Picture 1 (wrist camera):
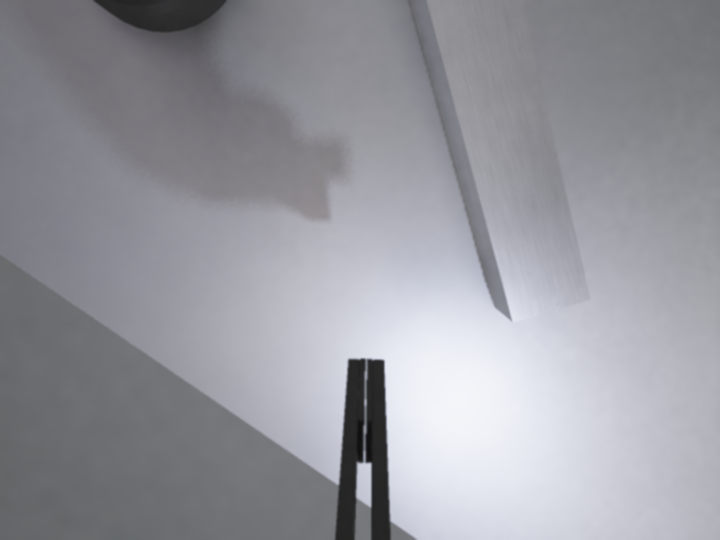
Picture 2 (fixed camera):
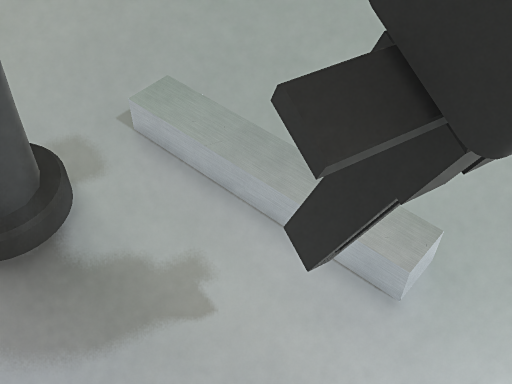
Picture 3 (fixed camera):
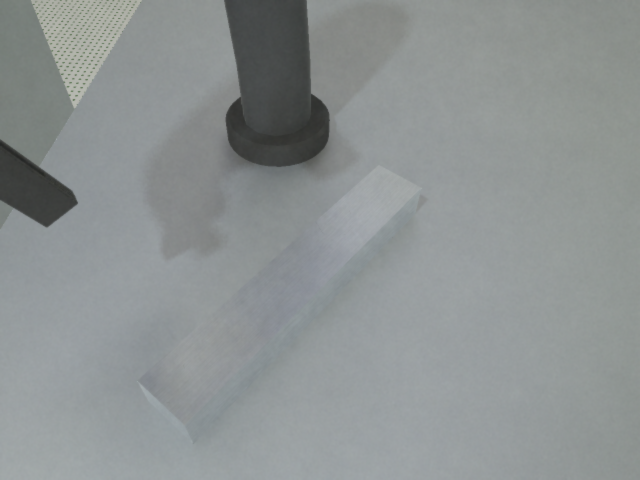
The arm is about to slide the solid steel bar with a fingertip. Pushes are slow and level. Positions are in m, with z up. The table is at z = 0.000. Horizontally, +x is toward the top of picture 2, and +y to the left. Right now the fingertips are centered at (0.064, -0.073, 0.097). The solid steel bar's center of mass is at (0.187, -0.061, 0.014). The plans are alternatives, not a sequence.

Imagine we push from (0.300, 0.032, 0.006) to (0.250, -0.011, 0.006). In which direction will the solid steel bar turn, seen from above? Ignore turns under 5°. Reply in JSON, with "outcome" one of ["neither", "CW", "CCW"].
{"outcome": "neither"}

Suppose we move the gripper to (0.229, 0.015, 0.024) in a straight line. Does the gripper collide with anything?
Yes.

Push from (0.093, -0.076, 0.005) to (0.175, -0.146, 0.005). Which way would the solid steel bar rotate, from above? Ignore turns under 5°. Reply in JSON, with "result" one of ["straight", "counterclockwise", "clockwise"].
{"result": "counterclockwise"}

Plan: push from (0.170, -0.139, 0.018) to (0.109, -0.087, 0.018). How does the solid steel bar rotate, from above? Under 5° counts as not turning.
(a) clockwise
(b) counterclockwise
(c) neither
a

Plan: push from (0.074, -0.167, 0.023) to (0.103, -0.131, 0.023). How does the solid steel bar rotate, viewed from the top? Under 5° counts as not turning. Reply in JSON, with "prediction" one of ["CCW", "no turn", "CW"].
{"prediction": "no turn"}

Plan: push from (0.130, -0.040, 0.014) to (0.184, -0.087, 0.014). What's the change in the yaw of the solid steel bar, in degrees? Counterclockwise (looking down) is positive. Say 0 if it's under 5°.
19

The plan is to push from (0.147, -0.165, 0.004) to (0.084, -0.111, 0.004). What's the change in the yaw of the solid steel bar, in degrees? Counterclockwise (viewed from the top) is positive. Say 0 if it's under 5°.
-26

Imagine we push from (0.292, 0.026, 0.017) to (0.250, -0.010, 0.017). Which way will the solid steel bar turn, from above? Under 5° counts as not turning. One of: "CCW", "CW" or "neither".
neither
